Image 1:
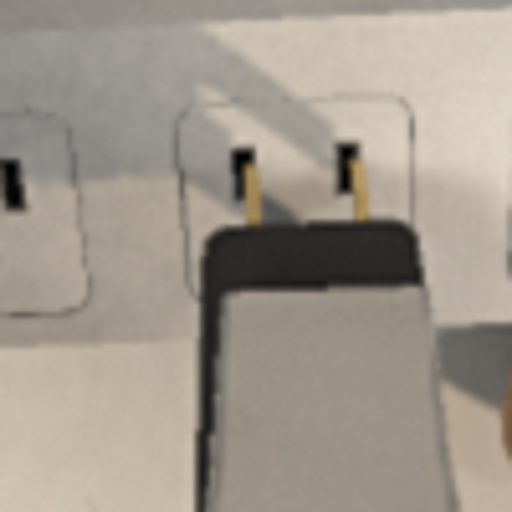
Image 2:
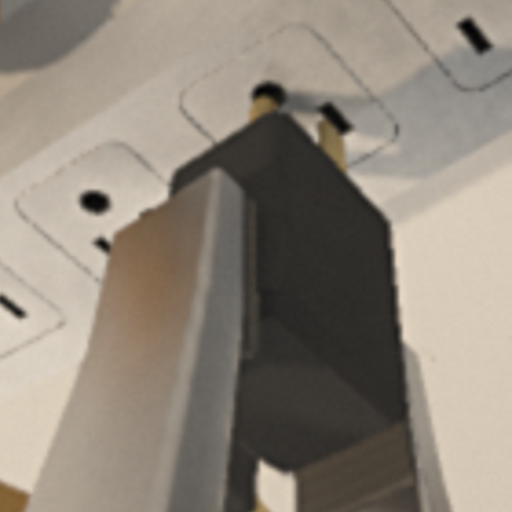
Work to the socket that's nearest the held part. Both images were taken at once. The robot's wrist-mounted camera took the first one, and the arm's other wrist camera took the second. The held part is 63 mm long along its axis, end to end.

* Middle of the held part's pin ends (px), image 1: (307, 216)
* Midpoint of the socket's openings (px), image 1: (297, 205)
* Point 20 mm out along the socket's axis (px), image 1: (306, 304)
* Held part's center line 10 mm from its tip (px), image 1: (310, 268)
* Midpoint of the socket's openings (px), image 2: (289, 117)
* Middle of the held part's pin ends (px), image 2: (284, 129)
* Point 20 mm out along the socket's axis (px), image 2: (289, 192)
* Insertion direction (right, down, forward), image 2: [0.02, -0.54, 0.84]
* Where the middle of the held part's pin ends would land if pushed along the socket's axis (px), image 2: (284, 120)
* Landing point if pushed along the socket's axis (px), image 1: (306, 204)
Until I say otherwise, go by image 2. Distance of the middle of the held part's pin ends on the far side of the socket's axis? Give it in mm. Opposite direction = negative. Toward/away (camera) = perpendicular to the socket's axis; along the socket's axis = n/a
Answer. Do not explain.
+1
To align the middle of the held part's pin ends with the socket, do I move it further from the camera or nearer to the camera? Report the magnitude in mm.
Nearer, 1 mm
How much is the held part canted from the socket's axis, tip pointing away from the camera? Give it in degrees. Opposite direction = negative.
+2.9
